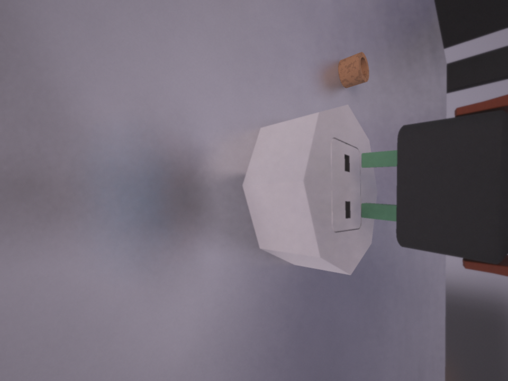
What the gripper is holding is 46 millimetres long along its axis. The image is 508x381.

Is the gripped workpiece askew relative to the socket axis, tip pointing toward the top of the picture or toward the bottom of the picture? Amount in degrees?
3.6 deg up
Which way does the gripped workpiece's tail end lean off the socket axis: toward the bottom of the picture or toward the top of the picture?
down
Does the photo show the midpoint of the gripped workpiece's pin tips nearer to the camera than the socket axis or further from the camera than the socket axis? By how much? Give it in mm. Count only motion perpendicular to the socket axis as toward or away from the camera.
1.9 mm nearer
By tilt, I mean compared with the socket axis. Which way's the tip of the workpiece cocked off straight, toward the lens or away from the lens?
Away
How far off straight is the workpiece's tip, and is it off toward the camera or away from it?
8.4°, away from the camera
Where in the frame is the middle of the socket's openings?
(347, 186)
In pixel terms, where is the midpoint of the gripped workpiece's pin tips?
(363, 185)
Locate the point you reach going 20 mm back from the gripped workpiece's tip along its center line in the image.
(412, 186)
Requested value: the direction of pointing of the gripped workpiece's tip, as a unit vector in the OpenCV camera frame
[-0.63, -0.03, 0.78]
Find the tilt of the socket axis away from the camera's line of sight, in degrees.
67.3
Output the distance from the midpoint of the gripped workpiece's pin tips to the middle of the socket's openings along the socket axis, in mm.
7.9
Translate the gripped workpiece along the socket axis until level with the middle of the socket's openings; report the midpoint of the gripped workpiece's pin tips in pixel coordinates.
(345, 186)
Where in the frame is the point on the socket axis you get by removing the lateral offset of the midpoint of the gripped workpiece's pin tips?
(364, 185)
